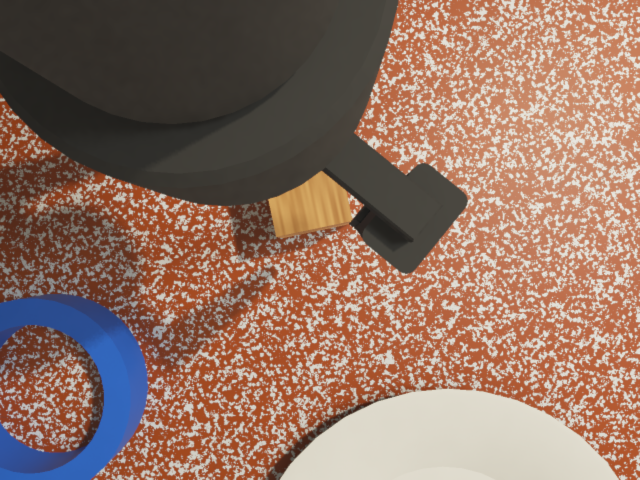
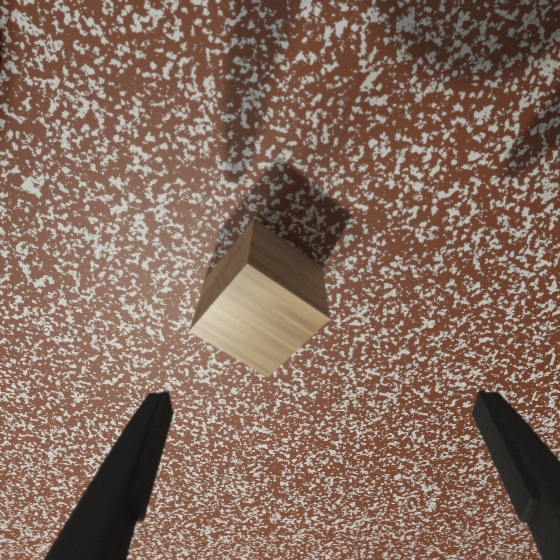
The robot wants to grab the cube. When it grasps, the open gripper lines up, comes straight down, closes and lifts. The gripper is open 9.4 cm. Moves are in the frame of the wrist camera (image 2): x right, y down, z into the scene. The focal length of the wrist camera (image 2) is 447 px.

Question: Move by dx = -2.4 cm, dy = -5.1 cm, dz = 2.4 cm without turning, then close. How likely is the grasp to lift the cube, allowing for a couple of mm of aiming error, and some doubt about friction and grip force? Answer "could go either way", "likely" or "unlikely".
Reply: unlikely

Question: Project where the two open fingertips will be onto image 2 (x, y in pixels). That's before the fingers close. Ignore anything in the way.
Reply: (121, 244) and (379, 241)
